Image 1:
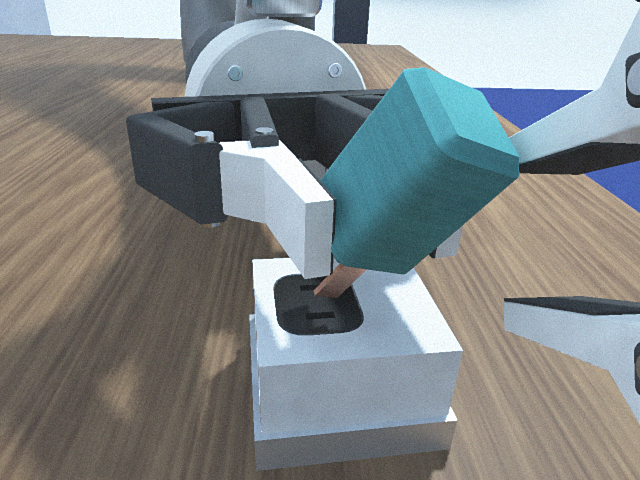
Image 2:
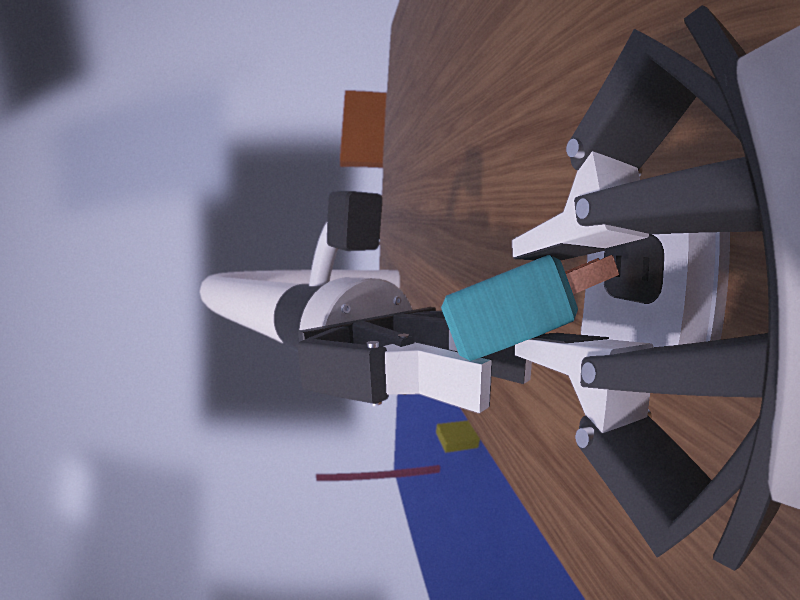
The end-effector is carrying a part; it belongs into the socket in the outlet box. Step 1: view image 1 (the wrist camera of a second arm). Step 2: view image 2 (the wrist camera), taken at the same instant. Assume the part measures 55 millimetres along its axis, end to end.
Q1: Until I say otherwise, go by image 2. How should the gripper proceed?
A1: Tilt the part's back end 24.6° toward the top of the picture and 24.1° to the near side, pivoting on its tip. Turn it 10.1° clockwise, as seen from its back end. Move the part 2.2 mm to the near side. Then guide it straight in.
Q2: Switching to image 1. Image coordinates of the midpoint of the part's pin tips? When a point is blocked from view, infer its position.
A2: (319, 273)
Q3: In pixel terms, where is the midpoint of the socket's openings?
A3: (316, 300)
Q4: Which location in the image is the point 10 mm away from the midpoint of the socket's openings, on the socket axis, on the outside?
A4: (317, 268)
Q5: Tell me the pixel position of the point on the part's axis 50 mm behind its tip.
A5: (453, 130)
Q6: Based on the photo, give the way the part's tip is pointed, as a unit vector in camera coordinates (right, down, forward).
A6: [-0.49, 0.57, 0.66]
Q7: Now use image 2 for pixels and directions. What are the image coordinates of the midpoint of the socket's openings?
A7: (631, 267)
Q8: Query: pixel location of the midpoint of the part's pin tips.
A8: (608, 265)
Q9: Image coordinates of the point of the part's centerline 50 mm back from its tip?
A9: (467, 322)
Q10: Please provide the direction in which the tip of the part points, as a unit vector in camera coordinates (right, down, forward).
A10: [0.89, -0.36, -0.27]
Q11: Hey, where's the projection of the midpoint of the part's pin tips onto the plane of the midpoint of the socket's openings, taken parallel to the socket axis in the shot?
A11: (626, 267)
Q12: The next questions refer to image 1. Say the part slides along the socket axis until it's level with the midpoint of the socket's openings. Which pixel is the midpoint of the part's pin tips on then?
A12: (318, 305)
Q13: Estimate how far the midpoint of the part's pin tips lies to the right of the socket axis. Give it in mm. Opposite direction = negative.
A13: 0.4
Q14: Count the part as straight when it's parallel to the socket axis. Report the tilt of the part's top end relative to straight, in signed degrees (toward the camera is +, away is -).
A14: +19.8°
